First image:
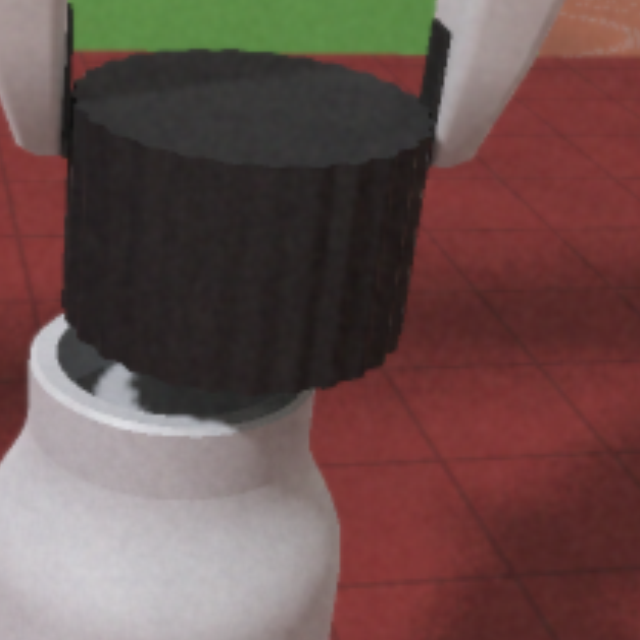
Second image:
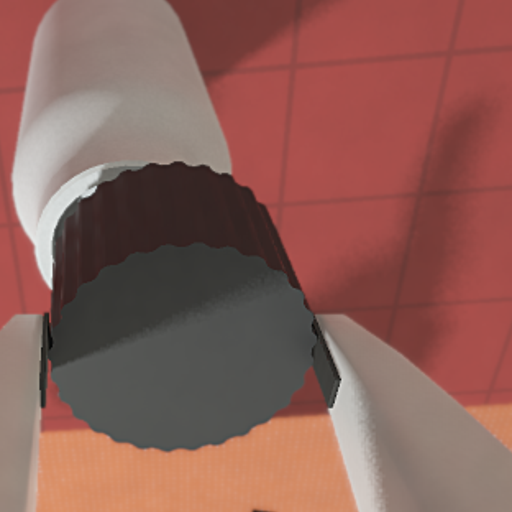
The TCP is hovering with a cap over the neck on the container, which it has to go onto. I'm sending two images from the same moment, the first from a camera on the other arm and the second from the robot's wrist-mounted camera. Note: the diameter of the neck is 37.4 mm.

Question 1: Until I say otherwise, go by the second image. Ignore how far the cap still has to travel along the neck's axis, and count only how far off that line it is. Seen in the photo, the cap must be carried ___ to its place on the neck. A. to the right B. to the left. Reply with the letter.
B
